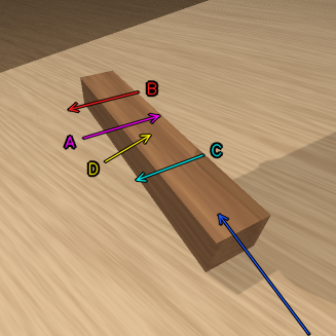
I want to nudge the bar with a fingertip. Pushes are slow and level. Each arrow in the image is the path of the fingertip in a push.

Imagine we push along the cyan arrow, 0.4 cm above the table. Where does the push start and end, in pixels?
From [203, 155] to [136, 179]

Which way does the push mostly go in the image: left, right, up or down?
left

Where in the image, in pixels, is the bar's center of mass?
[144, 139]

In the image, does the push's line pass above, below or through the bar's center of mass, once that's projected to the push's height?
Below it

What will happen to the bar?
It slides, and turns clockwise by about 30° (seen from above).
